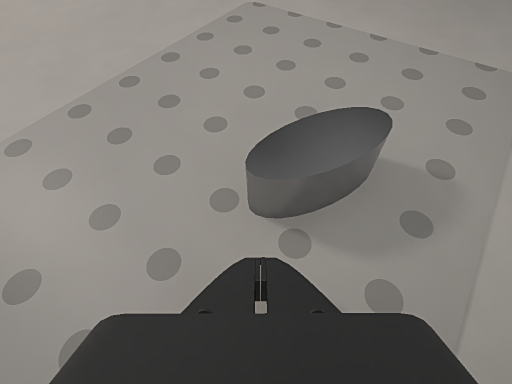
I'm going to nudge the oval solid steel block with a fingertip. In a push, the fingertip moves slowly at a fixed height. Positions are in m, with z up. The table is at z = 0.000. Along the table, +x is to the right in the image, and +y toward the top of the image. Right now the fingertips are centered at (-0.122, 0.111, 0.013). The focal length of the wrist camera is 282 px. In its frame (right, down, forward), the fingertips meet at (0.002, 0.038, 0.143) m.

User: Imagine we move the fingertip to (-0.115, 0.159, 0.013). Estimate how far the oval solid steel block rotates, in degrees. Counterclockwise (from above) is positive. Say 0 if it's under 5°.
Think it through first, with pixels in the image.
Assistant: The push goes from (260, 266) to (271, 190).
In the image, it goes mostly up.
The center of mass is at (317, 162). Projected to the push's height, it's at (315, 169).
The push's line passes left of the center of mass.
Pushing up, left of the center of mass, turns it clockwise.
Answer: -10

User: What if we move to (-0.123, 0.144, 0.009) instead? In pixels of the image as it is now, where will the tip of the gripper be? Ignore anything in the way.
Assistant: (257, 215)

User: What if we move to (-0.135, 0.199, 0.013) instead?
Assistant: (239, 144)

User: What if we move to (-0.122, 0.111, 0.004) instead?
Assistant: (260, 272)

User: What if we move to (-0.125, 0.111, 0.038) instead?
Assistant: (252, 244)

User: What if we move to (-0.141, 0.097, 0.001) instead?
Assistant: (222, 301)
